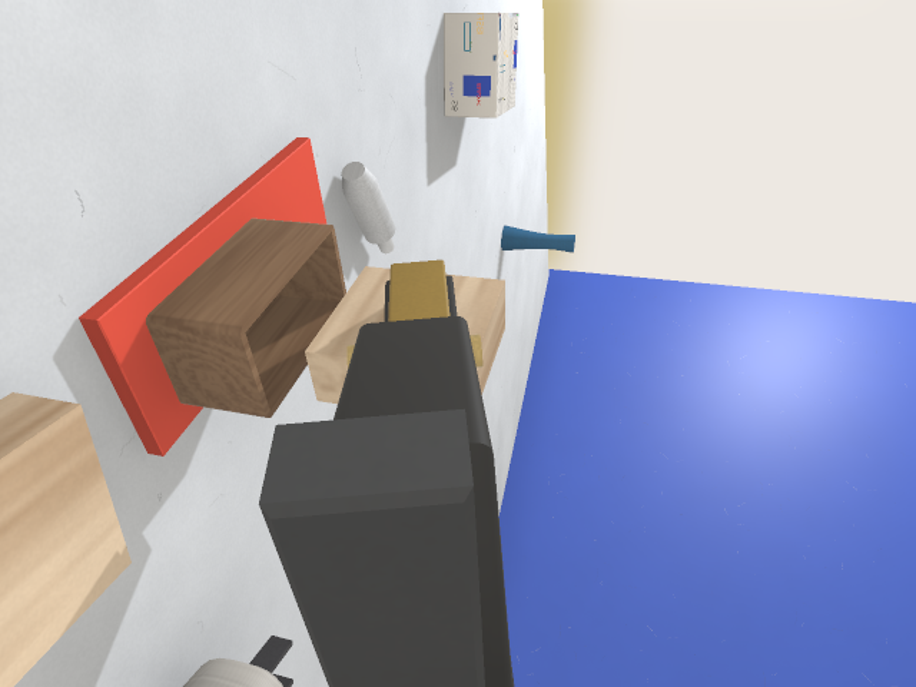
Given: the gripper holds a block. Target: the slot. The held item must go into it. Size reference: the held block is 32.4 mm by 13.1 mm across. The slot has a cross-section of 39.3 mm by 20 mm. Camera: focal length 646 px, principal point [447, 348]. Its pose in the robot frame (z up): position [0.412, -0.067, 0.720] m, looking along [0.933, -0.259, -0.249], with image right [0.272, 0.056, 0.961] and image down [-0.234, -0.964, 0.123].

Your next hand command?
Shift the block 5 mm towards the camera. Then push it straight in.

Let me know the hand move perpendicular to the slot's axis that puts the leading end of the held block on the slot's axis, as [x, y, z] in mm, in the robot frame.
[-4.0, 3.1, 0.0]

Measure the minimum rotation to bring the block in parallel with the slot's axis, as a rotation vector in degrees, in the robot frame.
[0, 0, 0]

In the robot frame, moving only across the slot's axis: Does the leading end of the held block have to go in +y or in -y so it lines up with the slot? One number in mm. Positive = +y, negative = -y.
3

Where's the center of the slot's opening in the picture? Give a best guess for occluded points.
[302, 315]

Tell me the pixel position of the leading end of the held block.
[342, 329]

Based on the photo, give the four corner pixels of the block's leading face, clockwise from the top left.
[365, 266], [372, 312], [317, 400], [304, 351]

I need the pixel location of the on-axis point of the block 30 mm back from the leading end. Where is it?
[474, 346]

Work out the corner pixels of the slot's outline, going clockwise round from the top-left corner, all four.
[331, 231], [345, 303], [270, 411], [245, 332]

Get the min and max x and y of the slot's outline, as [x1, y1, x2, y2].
[245, 231, 345, 411]

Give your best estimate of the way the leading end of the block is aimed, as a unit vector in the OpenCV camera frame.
[-0.96, -0.12, 0.25]

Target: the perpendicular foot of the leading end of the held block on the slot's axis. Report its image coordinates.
[334, 319]

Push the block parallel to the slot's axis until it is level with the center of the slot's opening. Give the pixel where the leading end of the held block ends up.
[311, 325]

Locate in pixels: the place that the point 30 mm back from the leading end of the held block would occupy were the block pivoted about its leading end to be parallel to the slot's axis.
[474, 346]
